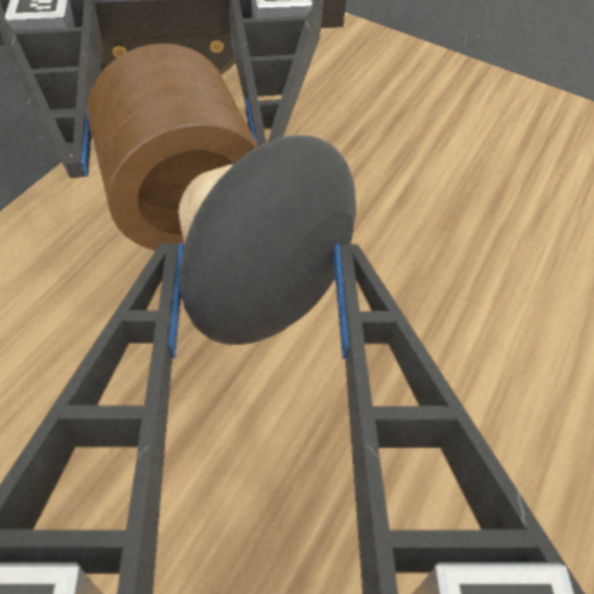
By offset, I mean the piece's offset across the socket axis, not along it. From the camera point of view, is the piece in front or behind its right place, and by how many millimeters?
In front, 6 mm
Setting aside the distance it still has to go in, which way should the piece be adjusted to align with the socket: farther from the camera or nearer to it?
Farther
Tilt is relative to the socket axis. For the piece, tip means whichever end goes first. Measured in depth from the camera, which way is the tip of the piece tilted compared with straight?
Toward the camera
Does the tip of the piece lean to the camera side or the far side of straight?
It leans to the camera side, by 8°.
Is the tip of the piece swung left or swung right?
It's swung left.
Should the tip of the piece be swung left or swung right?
It should be swung right.
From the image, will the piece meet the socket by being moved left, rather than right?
Yes
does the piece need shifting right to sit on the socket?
no
